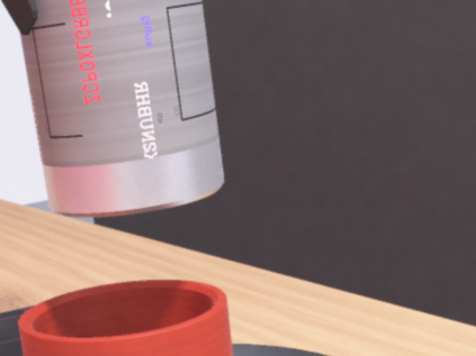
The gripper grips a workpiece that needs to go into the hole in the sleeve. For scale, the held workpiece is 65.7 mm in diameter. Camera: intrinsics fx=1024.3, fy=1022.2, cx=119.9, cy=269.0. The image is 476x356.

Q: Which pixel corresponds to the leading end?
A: x=137, y=197
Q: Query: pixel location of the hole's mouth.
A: x=122, y=307
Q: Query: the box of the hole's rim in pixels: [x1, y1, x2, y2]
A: [32, 282, 212, 335]
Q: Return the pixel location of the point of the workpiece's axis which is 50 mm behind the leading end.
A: x=117, y=62
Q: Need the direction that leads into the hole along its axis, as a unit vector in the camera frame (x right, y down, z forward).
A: [0.12, 0.97, 0.23]
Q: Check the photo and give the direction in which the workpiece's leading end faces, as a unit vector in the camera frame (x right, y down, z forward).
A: [0.15, 0.96, 0.24]
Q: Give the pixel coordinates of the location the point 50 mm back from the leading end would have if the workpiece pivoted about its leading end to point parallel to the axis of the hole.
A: x=120, y=62
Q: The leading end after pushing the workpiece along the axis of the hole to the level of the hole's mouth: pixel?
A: x=148, y=293
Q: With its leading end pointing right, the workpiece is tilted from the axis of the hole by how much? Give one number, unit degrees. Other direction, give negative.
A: 1
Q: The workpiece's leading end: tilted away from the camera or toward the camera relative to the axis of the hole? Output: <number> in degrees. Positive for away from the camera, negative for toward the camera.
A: 1
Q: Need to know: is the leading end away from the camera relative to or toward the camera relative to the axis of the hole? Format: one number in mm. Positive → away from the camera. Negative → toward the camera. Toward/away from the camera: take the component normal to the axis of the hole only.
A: 15
